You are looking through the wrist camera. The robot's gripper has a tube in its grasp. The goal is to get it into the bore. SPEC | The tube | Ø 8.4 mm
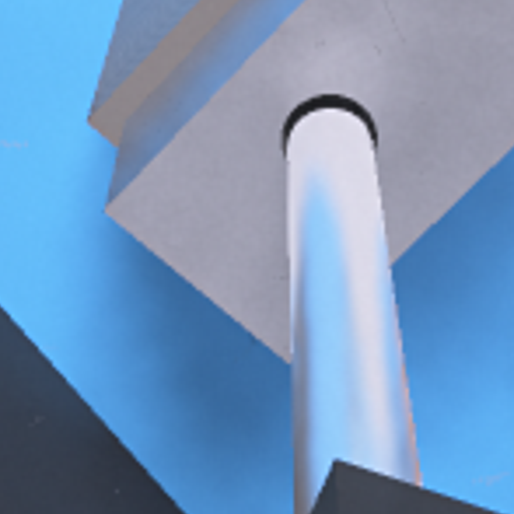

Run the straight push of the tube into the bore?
Yes. It's lined up and straight, so slide it straight in.
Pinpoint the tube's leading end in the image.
(329, 148)
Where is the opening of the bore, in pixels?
(329, 140)
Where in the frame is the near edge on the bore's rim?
(325, 94)
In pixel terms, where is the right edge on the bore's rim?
(377, 136)
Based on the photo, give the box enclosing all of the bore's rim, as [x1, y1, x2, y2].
[281, 94, 377, 184]
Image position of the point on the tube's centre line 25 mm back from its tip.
(338, 249)
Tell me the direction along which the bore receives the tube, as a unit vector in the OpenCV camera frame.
[0.00, -0.38, 0.92]
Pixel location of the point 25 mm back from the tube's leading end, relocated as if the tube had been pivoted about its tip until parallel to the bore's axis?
(338, 249)
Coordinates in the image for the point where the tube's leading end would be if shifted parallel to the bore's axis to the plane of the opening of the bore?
(329, 140)
